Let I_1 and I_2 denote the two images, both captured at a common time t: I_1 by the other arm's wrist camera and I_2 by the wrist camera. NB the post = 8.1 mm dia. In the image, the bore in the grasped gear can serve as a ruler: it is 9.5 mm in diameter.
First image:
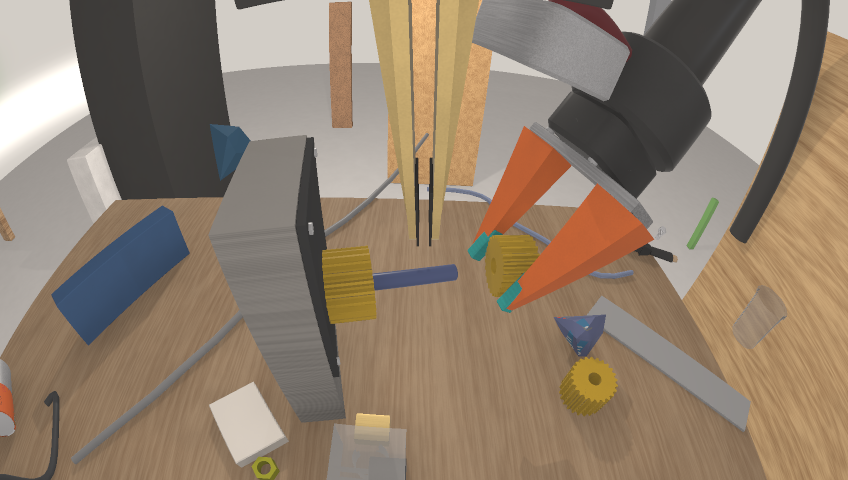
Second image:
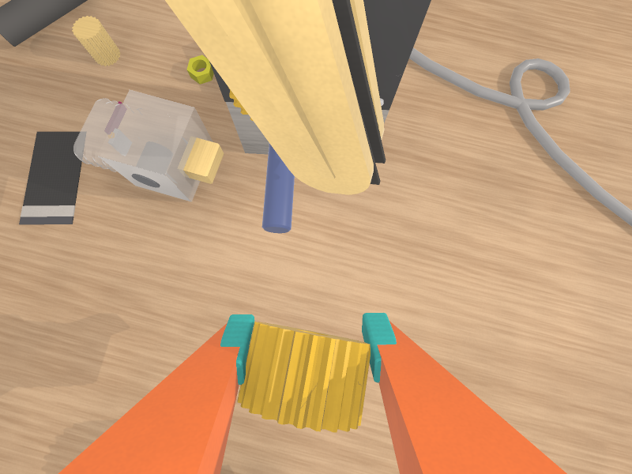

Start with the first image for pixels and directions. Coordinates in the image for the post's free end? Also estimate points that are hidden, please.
(455, 272)

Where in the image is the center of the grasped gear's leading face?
(493, 266)

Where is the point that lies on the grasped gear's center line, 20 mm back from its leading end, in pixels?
(526, 265)

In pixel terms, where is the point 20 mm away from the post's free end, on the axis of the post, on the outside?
(493, 267)

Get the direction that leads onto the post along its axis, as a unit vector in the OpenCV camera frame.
[-0.97, 0.10, -0.22]

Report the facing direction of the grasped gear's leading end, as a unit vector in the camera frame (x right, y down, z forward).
[-0.99, 0.01, -0.12]

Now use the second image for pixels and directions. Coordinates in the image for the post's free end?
(276, 230)

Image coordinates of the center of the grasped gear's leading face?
(312, 332)

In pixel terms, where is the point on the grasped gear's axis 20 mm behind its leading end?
(299, 406)

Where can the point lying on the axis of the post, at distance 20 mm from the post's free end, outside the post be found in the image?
(270, 303)

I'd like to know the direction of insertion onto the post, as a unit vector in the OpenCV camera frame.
[0.05, -0.97, 0.24]

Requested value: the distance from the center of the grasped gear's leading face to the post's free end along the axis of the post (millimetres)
27.1 mm

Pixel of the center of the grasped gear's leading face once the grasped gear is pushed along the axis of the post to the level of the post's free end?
(317, 241)

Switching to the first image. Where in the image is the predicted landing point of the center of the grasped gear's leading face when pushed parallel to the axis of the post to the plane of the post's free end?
(446, 272)

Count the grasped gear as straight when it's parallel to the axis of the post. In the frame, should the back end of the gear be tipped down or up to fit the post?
up

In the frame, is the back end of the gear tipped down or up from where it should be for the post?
down

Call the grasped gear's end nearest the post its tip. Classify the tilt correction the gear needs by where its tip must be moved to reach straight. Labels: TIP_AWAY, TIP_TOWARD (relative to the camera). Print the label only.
TIP_TOWARD

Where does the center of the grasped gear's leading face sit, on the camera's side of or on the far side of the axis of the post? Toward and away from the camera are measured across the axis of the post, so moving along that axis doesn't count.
Far side

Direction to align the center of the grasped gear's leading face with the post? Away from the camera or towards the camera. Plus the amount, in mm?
Towards, 16.0 mm
